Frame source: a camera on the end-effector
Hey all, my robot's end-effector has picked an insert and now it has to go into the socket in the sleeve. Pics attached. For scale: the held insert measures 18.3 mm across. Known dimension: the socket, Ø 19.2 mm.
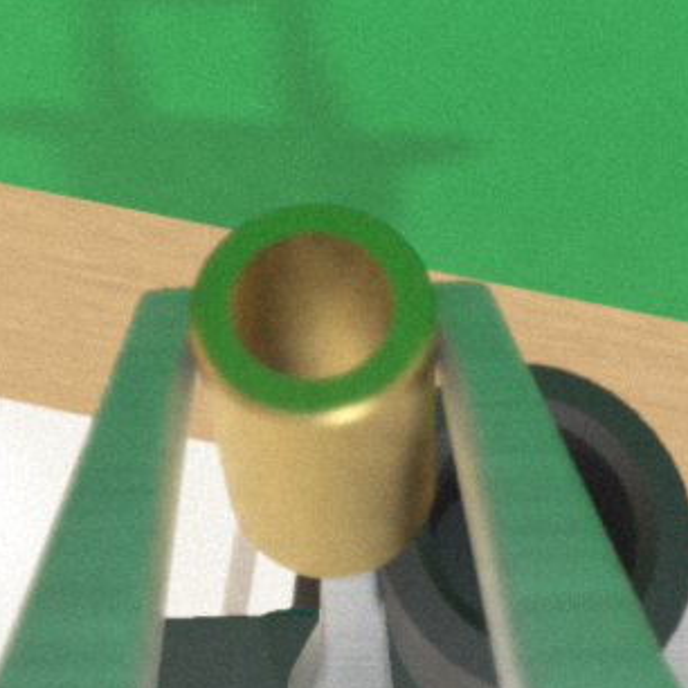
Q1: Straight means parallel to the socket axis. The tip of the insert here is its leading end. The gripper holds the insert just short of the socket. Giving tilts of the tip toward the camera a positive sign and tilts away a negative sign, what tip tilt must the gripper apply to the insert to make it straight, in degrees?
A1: -6°
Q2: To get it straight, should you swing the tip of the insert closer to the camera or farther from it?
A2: farther
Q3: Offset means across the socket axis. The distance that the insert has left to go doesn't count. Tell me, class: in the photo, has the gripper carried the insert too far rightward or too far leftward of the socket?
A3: It has carried it too far leftward.
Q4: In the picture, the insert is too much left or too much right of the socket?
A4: Too much left
